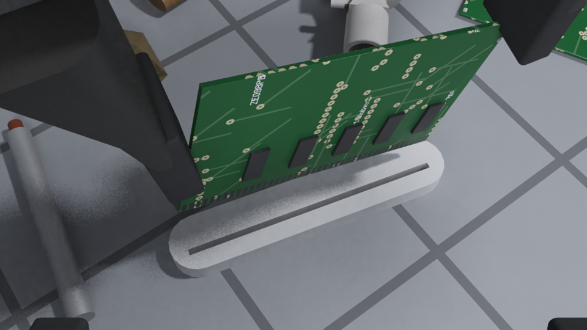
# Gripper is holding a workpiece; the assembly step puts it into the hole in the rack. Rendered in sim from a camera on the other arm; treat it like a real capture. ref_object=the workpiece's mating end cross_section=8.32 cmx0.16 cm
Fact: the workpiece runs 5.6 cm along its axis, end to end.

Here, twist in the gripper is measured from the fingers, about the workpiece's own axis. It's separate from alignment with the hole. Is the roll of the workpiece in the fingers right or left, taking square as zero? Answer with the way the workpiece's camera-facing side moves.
Right
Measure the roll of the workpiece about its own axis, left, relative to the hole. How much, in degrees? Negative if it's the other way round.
-2
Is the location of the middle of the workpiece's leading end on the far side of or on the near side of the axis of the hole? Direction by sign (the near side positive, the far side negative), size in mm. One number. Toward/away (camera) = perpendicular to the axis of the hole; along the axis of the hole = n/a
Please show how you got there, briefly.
Bottom at [311, 171], hole at [313, 206]
Gap along the axis ≈ 18.6 mm
Pushed straight in, it lands at [309, 199]
Its miss has a component of 7.1 px to the far side
Scale that way ≈ 2.79 px/mm
Offset = 7.1 / 2.79 = 2.5 mm
Final answer: -2.5
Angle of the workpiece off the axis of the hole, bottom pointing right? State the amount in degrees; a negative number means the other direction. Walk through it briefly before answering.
Bottom at [311, 171]
50 mm back along its center line: [366, 64]
If it were straight, that would be at [319, 66]
The difference has a component of 46.6 px right
At about 4.32 px/mm, that's 46.6 / 4.32 = 10.8 mm
Its top leans asin(10.8 / 50) = 12° that way, so its bottom points left
Final answer: -12
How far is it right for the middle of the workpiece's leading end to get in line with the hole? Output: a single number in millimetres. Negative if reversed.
1.4
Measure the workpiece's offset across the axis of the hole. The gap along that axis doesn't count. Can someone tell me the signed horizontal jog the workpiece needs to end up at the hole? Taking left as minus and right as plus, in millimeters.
+1.4 mm
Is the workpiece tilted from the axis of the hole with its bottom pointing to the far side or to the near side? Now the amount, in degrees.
Near side, 3°
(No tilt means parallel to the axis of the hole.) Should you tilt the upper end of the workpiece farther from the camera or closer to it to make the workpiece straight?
closer
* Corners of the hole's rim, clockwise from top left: [192, 247], [422, 163], [425, 168], [194, 253]
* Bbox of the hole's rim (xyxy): [192, 163, 425, 253]
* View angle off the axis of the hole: 26°
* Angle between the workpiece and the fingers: 18°
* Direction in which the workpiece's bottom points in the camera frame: [-0.23, 0.51, 0.83]
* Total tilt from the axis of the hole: 13°
